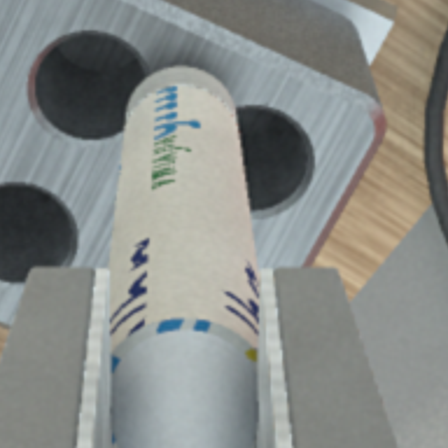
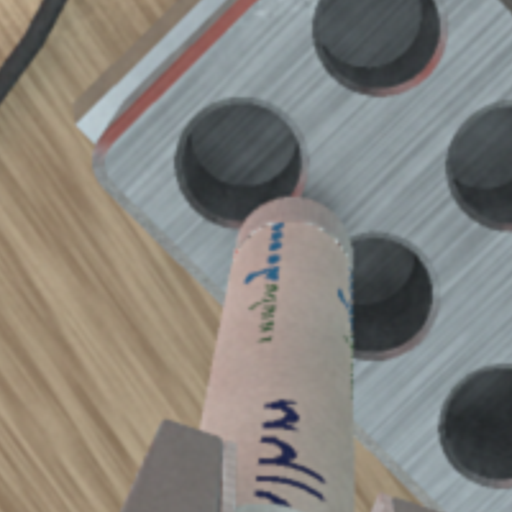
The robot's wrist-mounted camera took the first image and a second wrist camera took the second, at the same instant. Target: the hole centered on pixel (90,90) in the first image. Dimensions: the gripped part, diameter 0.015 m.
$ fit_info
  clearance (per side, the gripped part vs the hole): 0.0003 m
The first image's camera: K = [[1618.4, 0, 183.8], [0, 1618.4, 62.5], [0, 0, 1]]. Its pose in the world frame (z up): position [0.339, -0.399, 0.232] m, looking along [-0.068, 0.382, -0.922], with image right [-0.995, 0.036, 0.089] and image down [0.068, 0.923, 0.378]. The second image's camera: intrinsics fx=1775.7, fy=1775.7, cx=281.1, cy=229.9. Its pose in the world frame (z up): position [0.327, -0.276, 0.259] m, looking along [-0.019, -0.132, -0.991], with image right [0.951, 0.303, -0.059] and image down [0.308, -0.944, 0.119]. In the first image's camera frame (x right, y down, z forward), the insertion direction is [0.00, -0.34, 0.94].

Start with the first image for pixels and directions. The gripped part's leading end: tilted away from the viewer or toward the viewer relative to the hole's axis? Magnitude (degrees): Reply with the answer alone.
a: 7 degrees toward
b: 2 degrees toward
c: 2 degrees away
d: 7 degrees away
d
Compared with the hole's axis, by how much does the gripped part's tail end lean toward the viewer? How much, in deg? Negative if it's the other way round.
7
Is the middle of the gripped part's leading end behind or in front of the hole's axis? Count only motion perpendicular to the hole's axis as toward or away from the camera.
behind
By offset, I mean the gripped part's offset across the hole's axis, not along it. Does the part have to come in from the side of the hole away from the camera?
Yes
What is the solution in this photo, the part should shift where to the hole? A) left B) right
A
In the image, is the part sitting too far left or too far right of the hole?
Right
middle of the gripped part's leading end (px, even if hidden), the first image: (181, 118)
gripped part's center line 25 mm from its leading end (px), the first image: (181, 172)
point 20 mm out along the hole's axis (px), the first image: (81, 147)
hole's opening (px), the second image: (374, 297)
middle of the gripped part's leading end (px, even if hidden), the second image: (293, 250)
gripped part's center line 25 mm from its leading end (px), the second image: (287, 316)
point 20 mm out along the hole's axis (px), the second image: (384, 334)
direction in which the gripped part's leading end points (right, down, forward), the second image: [0.03, -0.29, 0.96]
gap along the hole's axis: 0.32 cm
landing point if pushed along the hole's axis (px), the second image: (293, 245)
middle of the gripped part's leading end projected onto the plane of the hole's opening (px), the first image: (181, 109)
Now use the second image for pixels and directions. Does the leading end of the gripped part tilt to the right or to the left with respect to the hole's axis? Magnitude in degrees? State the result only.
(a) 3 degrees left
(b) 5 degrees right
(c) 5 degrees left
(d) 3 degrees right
d
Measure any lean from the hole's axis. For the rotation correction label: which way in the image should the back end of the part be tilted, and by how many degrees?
Right, 3°
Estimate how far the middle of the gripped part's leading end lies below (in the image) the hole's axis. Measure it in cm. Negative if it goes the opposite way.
-0.69
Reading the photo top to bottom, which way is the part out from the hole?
Toward the top
